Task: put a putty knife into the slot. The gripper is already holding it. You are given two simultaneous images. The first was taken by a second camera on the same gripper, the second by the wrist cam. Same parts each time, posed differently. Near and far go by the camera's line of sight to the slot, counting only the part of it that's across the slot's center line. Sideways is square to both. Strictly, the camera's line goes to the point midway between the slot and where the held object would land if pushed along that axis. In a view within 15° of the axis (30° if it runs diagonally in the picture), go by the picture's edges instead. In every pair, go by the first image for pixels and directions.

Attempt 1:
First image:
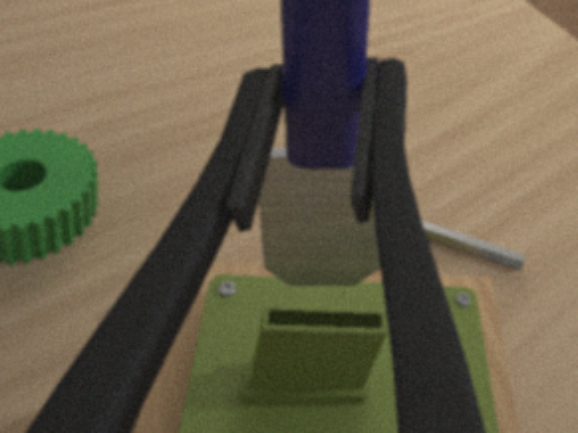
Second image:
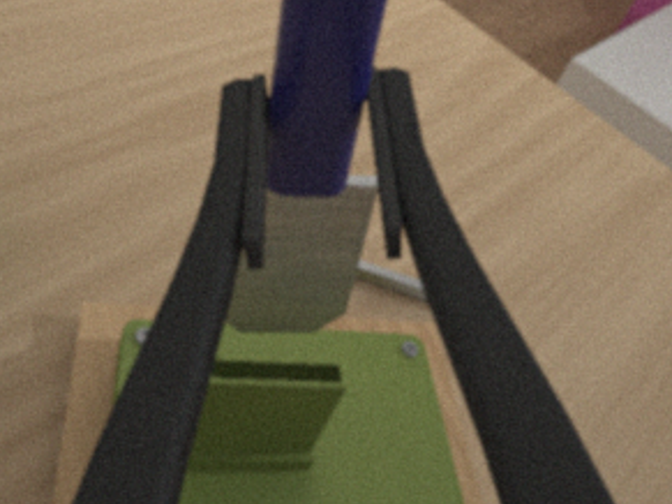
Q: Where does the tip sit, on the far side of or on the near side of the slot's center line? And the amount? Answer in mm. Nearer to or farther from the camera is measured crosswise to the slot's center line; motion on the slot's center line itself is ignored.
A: far side, 1.5 mm
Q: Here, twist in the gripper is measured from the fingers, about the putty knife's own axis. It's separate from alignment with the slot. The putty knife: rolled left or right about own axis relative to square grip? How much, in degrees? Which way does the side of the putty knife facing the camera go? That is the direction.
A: right, 2.3 degrees

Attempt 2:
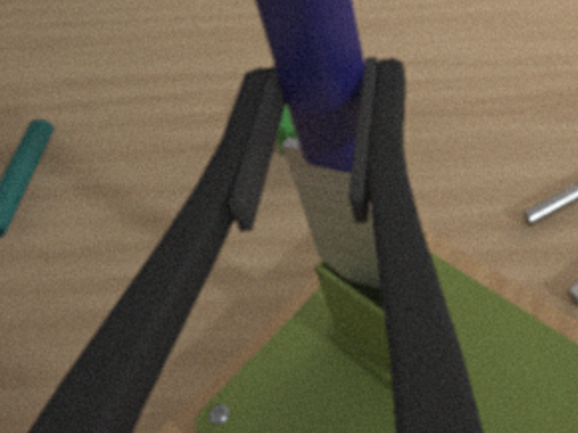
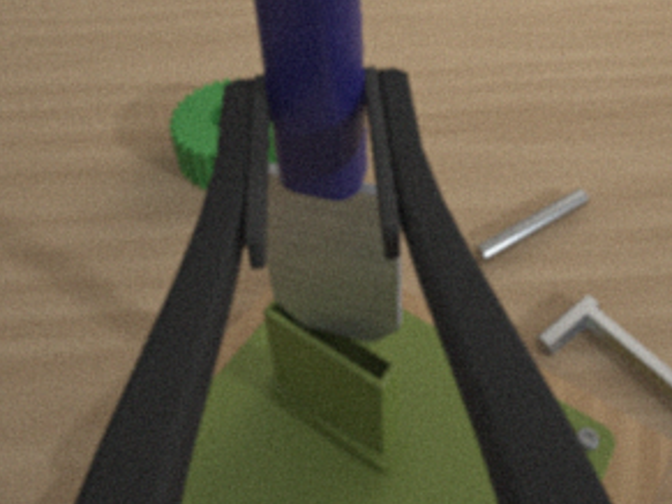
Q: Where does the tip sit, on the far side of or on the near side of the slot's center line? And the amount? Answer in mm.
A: 0.0 mm
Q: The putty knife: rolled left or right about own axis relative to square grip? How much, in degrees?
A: left, 20.5 degrees

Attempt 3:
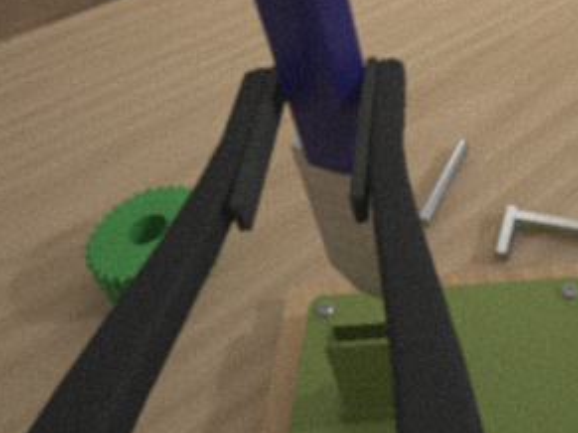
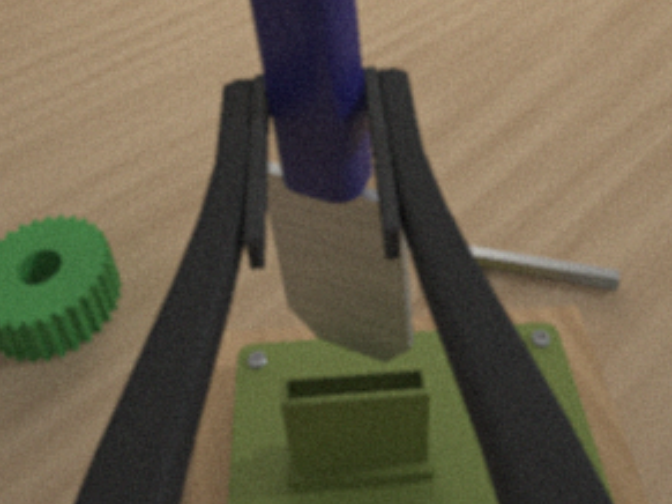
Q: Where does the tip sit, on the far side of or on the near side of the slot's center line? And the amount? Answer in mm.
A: far side, 2.6 mm
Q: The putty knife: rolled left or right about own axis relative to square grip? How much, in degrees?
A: left, 28.2 degrees

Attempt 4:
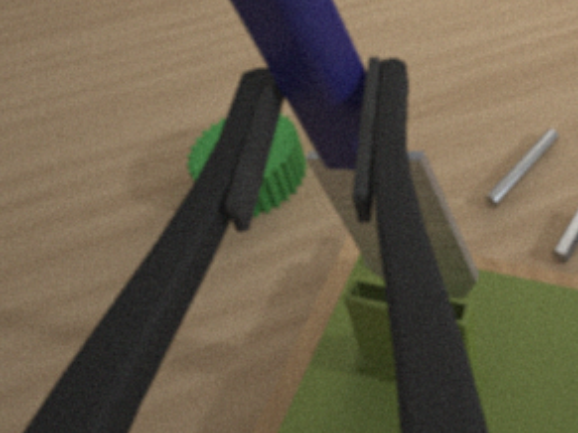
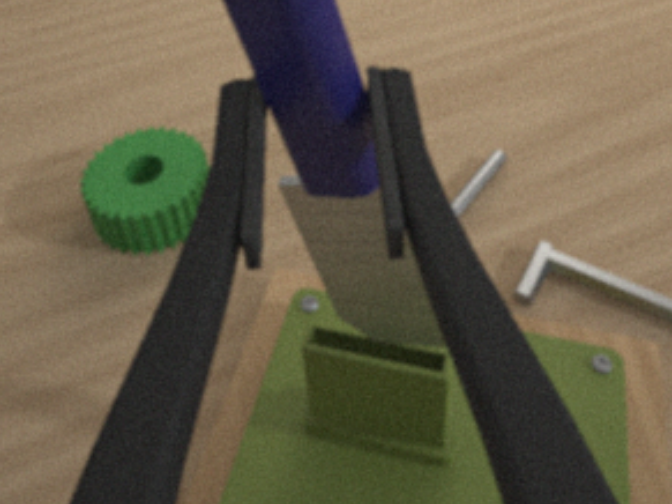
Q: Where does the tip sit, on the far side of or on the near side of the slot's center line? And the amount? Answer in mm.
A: near side, 2.7 mm
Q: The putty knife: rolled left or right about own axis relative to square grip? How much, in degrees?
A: left, 19.7 degrees

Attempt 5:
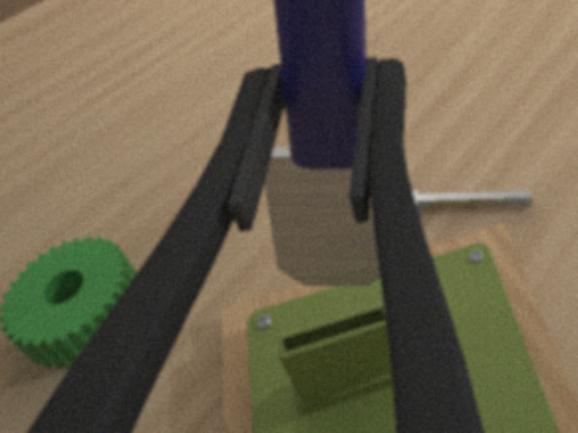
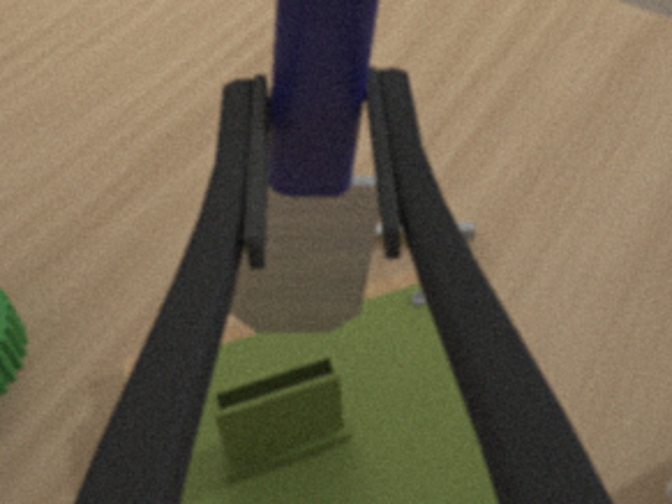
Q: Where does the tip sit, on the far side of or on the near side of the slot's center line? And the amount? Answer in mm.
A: near side, 6.1 mm
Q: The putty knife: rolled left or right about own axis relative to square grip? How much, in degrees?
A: right, 0.2 degrees

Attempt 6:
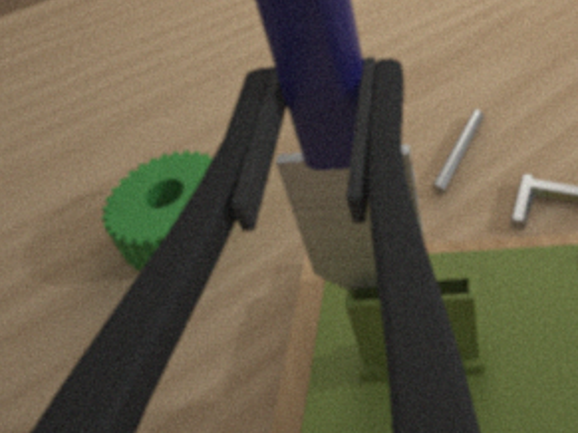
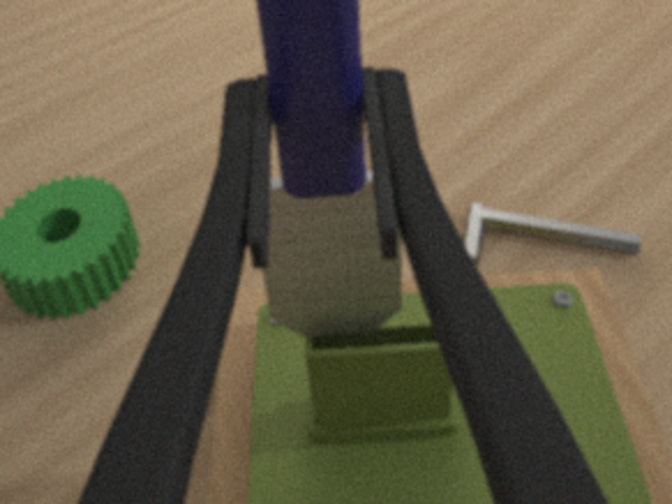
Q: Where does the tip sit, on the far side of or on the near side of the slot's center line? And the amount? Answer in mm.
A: far side, 3.7 mm
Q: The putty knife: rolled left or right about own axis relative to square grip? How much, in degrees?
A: 0.0 degrees
